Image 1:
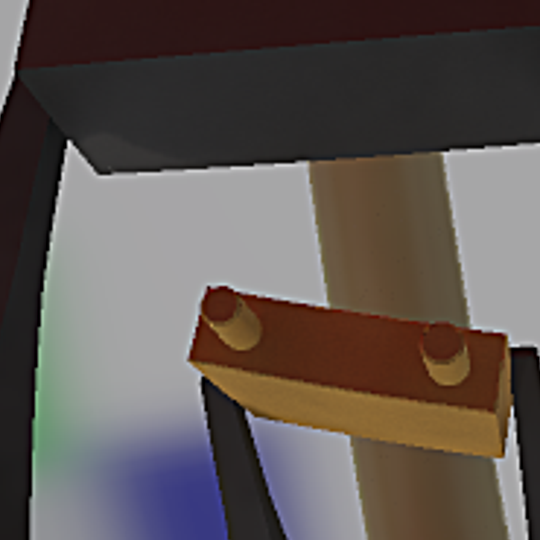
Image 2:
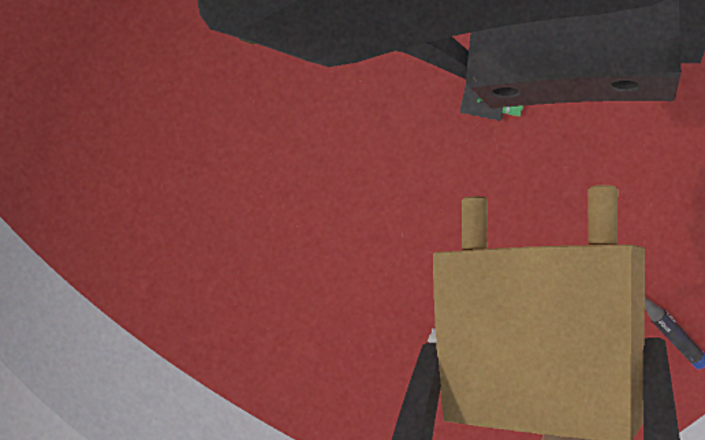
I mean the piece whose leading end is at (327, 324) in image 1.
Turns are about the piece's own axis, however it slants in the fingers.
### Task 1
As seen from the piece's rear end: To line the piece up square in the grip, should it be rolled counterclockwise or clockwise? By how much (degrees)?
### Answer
Clockwise, 13°

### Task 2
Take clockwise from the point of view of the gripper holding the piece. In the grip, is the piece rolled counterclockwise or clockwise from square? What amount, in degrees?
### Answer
Counterclockwise, 13°

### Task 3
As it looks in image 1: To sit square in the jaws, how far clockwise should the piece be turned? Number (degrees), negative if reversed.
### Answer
-13
